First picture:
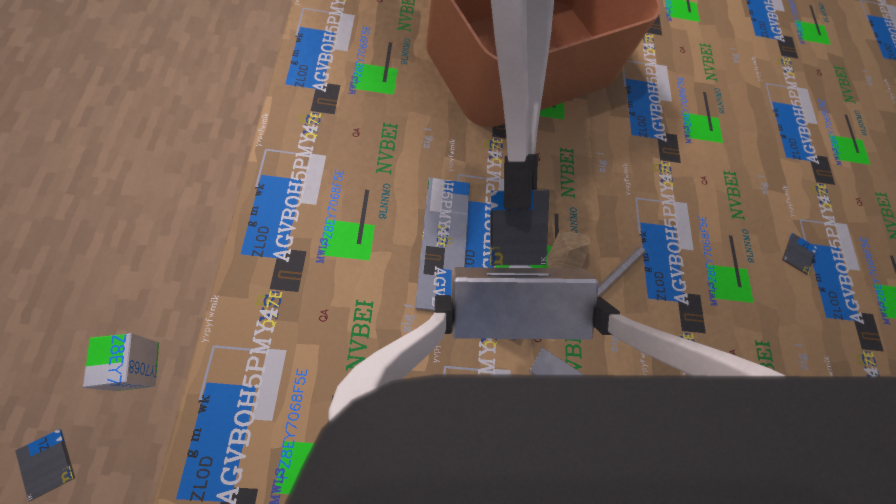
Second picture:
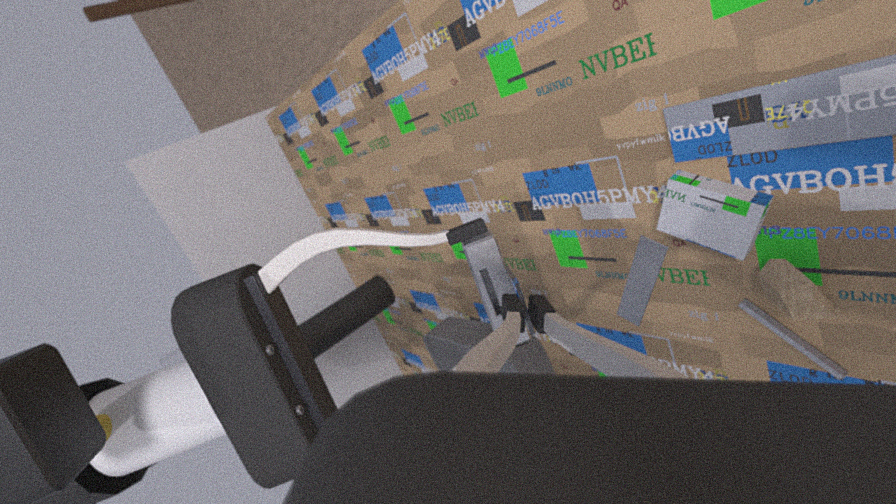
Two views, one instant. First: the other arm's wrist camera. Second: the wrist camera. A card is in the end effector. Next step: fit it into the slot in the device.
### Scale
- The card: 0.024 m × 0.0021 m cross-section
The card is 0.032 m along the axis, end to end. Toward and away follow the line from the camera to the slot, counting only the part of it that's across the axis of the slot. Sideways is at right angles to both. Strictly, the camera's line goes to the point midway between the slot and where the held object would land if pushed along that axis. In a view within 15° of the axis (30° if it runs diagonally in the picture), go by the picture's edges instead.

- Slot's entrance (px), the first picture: (518, 274)
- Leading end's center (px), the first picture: (517, 264)
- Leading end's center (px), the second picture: (513, 288)
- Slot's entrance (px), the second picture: (491, 292)
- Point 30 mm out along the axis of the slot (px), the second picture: (500, 314)
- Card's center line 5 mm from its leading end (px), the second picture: (514, 291)
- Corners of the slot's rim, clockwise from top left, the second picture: (480, 271), (486, 269), (502, 313), (496, 316)
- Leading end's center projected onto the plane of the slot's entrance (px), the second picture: (513, 287)
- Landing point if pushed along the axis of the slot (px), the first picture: (517, 267)
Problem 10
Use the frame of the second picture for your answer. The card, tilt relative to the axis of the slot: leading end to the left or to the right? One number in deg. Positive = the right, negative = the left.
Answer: 0
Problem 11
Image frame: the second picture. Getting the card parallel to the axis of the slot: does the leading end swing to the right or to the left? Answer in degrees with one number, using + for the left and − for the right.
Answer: 0
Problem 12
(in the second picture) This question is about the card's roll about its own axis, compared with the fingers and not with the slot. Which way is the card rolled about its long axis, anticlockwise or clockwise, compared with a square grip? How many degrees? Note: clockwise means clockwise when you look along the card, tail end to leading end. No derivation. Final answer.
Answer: 21° anticlockwise
